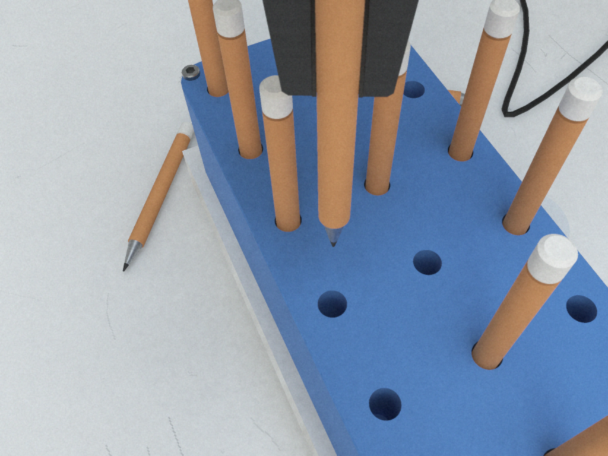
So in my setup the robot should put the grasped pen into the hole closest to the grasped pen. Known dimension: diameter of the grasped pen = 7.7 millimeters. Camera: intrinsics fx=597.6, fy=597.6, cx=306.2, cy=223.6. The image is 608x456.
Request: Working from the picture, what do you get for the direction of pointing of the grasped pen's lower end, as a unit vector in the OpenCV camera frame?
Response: [0.02, 0.53, 0.85]
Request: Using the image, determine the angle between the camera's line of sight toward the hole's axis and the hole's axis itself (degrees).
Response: 24
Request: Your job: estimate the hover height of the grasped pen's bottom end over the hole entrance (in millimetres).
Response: 26.0
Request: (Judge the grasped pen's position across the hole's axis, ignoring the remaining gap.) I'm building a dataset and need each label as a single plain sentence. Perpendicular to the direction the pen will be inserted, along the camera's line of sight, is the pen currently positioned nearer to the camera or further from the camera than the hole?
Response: It is positioned further from the camera.
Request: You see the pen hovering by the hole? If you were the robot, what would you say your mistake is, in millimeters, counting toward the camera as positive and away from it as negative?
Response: -5.1 mm
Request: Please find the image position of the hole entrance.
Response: [332, 303]
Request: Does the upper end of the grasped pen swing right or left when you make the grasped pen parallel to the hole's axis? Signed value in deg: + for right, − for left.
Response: 0
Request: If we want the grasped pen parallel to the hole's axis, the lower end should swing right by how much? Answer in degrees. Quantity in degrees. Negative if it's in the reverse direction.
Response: 0
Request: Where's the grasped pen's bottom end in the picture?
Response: [333, 245]
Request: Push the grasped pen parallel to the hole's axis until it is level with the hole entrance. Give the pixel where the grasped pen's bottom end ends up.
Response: [332, 288]
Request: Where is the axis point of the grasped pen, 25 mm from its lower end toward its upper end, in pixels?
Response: [334, 191]
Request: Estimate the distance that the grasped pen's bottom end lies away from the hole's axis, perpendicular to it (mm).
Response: 5.1
